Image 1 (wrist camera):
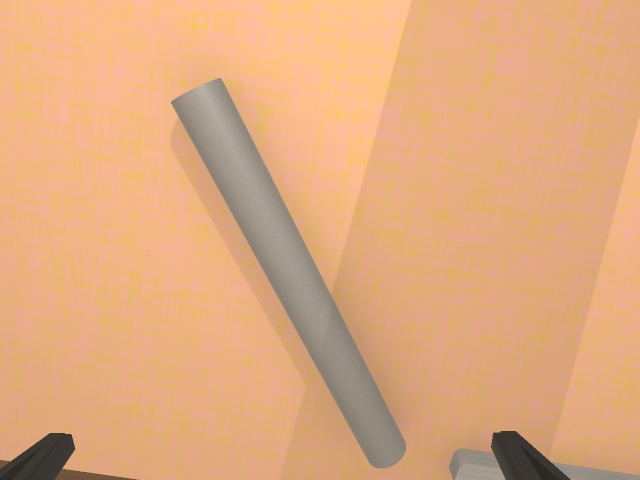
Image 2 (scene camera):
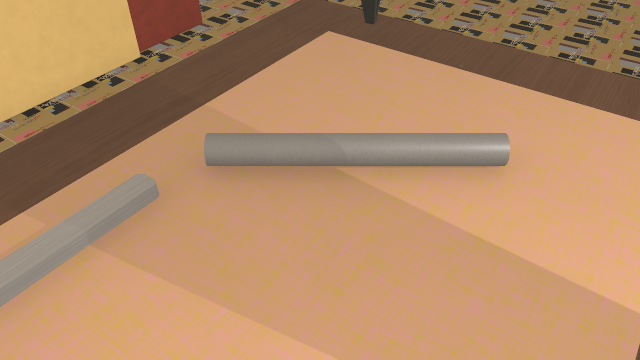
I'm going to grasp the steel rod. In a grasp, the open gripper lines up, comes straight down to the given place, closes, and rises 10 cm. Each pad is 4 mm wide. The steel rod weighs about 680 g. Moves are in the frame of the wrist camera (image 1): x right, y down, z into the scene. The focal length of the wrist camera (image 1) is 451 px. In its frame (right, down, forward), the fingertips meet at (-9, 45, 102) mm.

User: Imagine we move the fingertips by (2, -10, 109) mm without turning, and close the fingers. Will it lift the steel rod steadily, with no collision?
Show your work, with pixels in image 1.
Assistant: Open fingertips: (205, 316) and (406, 314)
Their height above the table: 21 mm
Way in: clear.
The fingers overlap it by 3 mm from their tips.
They meet a corner or a slope.
That's too steep for friction to hold.
Answer: No.
